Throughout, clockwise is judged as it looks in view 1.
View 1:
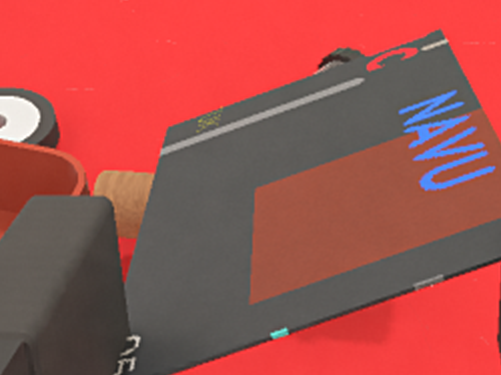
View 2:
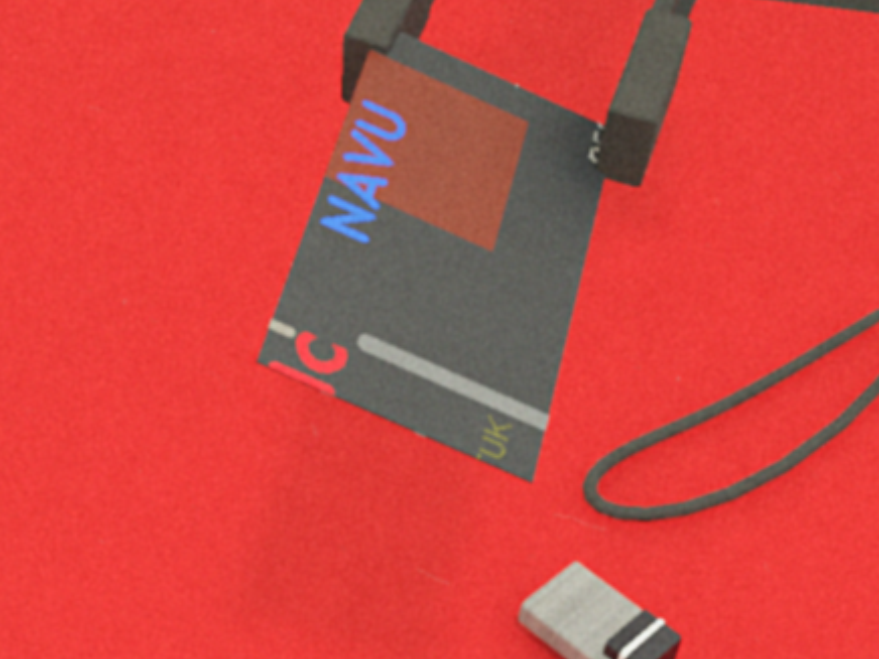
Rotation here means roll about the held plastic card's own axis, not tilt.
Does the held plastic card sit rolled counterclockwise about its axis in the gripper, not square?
yes
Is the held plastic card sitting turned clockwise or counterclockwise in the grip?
counterclockwise
